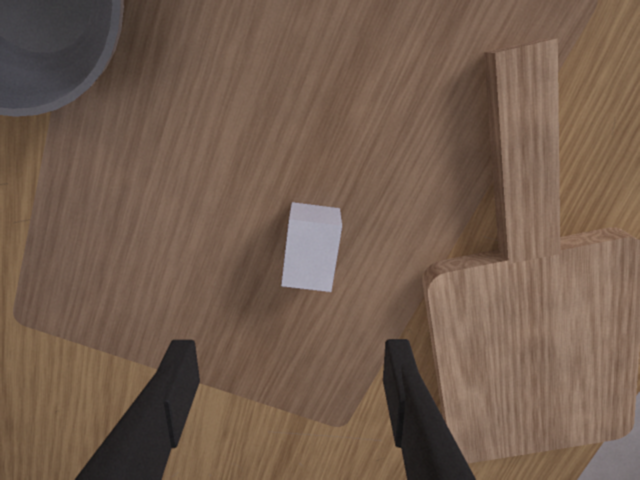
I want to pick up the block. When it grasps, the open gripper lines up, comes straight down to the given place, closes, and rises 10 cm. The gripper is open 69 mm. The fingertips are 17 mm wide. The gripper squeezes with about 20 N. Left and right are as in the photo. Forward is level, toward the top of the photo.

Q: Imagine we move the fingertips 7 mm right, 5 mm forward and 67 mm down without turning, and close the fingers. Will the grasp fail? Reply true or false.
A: false
